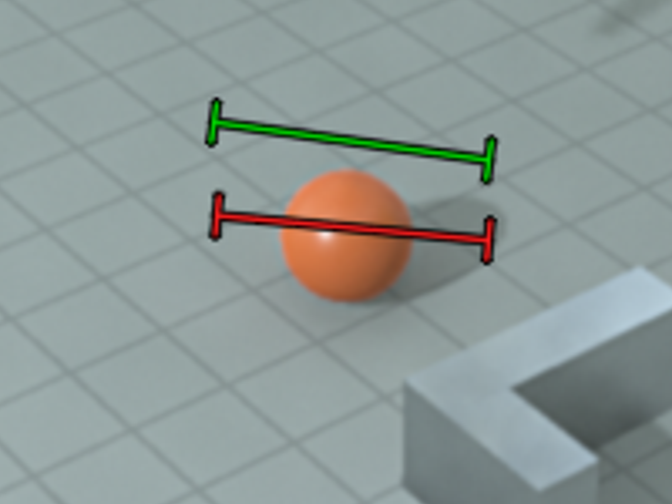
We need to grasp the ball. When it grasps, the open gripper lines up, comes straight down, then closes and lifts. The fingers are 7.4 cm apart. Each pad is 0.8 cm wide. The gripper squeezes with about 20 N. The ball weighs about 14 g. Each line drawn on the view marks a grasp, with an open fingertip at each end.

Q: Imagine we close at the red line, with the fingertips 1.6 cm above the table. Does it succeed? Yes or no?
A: Yes
